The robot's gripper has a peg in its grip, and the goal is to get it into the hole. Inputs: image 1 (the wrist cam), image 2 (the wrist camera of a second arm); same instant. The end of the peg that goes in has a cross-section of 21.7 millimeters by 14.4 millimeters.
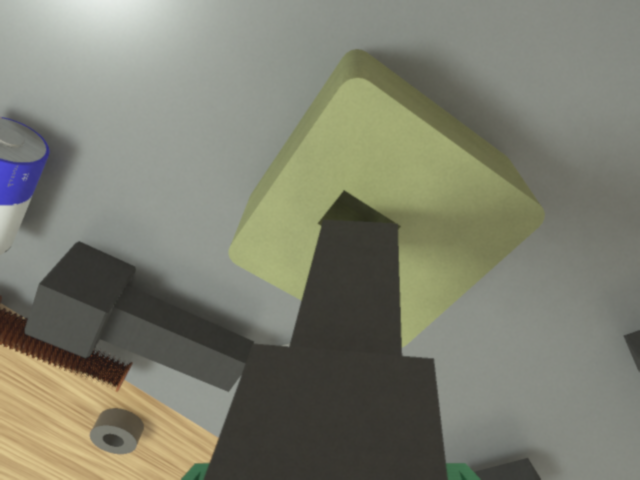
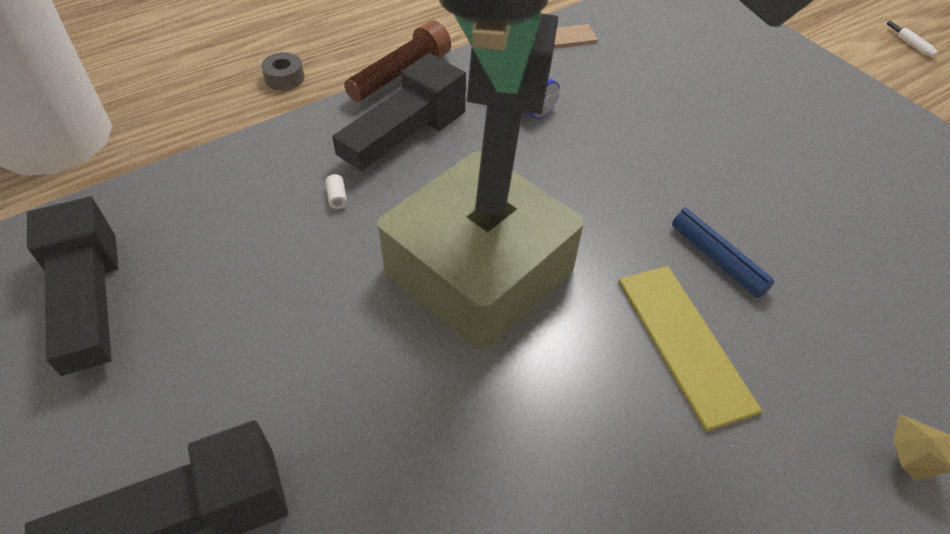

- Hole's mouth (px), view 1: (359, 225)
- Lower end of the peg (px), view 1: (359, 243)
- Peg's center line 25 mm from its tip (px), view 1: (353, 292)
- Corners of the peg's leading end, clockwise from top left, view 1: (322, 219), (398, 223), (394, 265), (323, 261)
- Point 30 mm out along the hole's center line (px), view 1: (359, 284)
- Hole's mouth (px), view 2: (491, 212)
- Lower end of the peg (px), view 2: (492, 198)
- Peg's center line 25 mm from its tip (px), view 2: (498, 157)
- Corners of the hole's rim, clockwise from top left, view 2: (465, 216), (496, 194), (517, 209), (487, 232)
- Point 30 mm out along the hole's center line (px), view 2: (494, 168)
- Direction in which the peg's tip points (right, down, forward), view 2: [-0.09, 0.66, 0.75]
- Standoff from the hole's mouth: 10 mm
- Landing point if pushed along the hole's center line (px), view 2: (491, 212)
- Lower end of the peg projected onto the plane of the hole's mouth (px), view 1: (359, 225)

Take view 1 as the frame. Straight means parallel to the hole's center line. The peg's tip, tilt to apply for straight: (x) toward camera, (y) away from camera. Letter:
x

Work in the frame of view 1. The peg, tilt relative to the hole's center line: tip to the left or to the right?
Right

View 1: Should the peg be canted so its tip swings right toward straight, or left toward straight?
Left

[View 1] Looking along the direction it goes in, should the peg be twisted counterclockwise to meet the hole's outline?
No.

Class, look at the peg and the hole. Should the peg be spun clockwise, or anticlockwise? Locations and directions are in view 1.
clockwise

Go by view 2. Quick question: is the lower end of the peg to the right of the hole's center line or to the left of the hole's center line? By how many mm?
0 mm
